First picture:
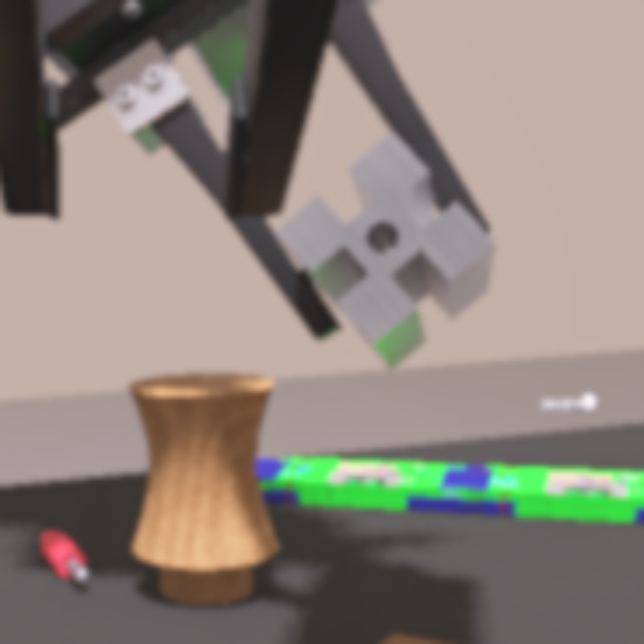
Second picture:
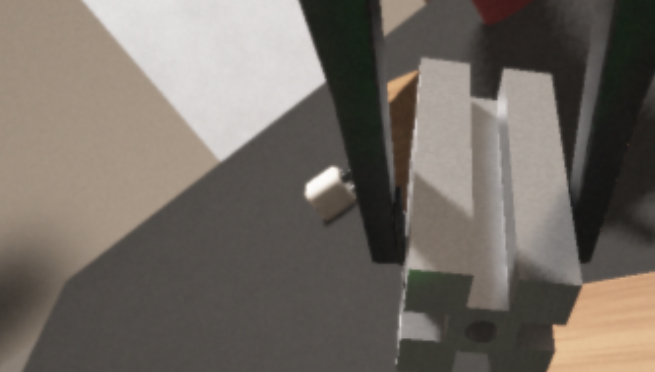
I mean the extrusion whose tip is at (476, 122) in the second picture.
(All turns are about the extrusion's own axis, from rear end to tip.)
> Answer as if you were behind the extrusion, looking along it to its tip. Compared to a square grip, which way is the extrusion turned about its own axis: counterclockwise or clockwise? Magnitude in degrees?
clockwise, 8°
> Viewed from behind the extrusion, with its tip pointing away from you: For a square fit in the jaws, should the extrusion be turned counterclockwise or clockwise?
counterclockwise
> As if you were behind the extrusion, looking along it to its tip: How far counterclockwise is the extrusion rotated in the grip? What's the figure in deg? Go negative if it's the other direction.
-8
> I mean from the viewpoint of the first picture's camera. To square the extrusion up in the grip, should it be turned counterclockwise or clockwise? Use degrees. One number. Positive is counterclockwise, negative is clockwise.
-8
